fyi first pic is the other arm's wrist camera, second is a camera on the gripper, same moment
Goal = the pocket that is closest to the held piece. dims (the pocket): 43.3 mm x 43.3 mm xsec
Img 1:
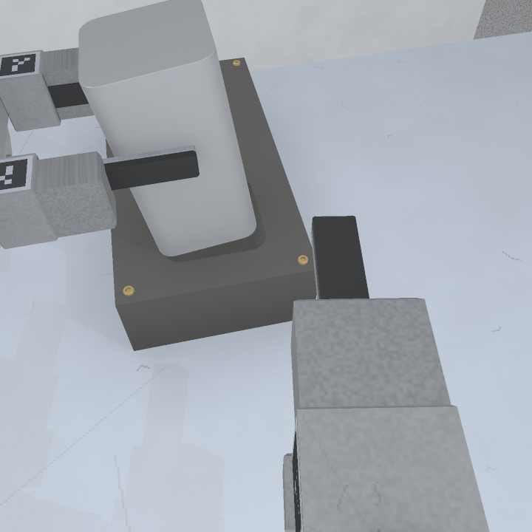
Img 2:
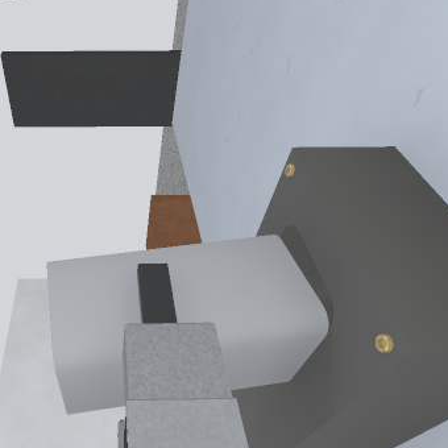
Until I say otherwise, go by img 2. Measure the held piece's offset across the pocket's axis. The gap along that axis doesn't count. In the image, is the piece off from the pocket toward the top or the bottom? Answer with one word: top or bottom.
bottom
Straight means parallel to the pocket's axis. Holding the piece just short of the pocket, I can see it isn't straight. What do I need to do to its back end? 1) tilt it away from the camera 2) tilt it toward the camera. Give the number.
1
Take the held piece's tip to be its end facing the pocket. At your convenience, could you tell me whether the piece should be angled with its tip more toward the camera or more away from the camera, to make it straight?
Toward
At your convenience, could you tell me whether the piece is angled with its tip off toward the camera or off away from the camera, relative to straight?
Away
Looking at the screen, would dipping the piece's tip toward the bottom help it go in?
Yes
